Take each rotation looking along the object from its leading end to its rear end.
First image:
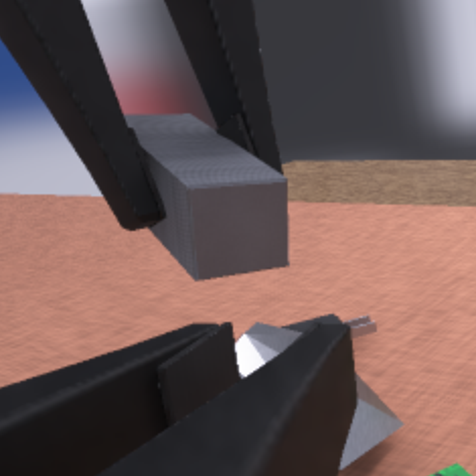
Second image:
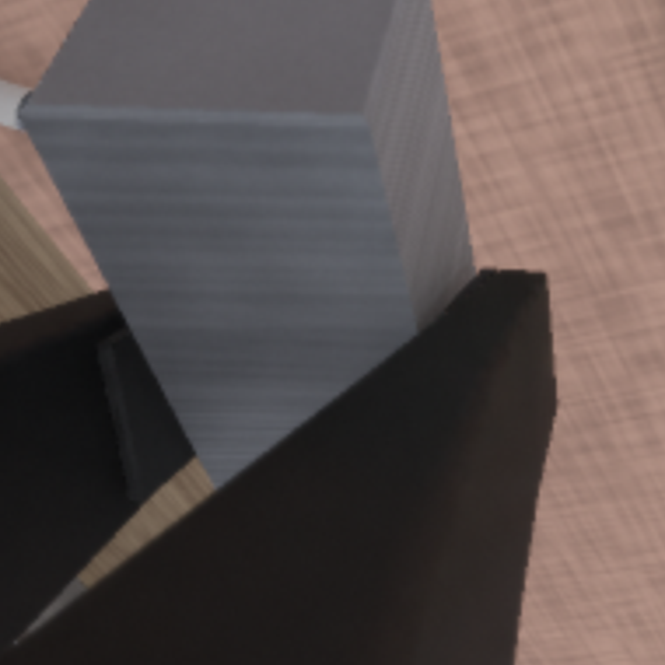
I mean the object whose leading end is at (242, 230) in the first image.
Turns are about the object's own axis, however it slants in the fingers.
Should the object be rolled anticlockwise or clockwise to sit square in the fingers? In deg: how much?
anticlockwise, 5°
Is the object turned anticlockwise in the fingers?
no
